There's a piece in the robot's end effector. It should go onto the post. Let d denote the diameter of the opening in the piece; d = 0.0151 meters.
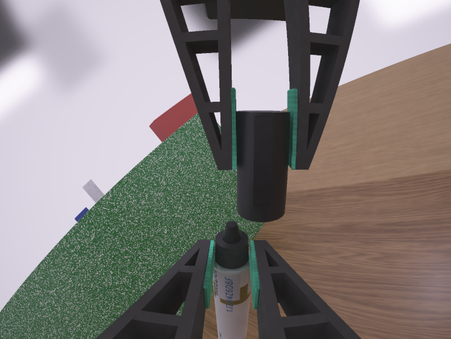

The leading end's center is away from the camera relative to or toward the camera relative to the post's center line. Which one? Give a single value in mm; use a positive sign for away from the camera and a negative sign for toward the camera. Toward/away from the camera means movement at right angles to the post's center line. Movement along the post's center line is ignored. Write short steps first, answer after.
Leading end at [260, 210], post at [231, 224]
Gap along the axis ≈ 2.5 mm
Pushed straight on, it lands at [260, 216]
Its miss has a component of 8.6 px away from the camera
Scale that way ≈ 1.44 px/mm
Offset = 8.6 / 1.44 = 6.0 mm
So: 6.0

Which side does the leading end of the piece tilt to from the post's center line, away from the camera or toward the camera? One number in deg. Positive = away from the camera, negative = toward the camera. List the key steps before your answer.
If it were straight, the piece would be seen about 58° from end-on
It's seen about 63° from end-on
Its tail end leans 63 - 58 = 5° away from the camera, so its leading end points toward the camera
So: -5

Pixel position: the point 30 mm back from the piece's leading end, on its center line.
[262, 134]

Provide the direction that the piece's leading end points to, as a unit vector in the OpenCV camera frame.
[0.02, 0.96, 0.28]

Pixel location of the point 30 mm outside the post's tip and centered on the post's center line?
[230, 147]
